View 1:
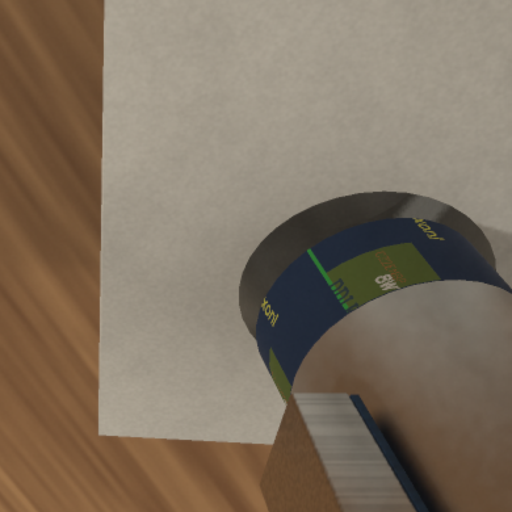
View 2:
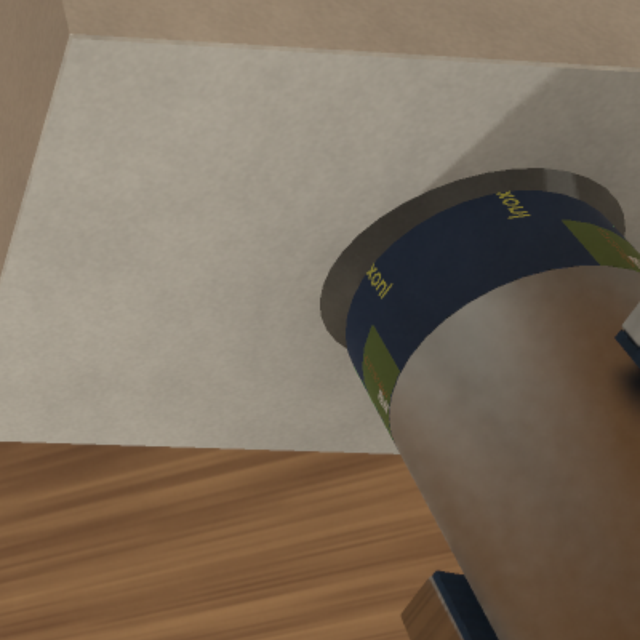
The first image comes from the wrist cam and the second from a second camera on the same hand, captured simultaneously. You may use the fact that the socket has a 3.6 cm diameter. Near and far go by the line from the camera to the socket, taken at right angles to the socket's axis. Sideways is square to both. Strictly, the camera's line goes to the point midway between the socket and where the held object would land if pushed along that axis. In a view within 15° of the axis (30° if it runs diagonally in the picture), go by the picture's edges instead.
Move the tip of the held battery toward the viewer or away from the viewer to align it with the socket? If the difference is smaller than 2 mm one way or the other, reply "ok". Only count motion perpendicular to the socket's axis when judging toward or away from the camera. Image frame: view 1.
ok

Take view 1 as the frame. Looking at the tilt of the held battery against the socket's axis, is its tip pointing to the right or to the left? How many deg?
13° left

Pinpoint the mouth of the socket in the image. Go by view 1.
(362, 290)

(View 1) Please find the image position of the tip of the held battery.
(366, 310)

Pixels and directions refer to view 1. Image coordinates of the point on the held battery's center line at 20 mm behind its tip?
(424, 396)

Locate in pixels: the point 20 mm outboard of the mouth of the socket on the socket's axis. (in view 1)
(382, 377)

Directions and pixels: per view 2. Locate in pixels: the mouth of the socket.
(467, 274)

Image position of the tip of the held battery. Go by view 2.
(481, 305)

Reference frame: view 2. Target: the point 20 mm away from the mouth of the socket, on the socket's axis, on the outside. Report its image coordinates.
(526, 401)

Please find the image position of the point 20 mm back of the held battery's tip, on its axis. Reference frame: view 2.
(555, 408)

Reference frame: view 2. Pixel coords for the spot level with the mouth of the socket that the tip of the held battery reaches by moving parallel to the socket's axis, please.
(467, 274)

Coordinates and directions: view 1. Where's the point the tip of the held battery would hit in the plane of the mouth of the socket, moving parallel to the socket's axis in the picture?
(362, 290)
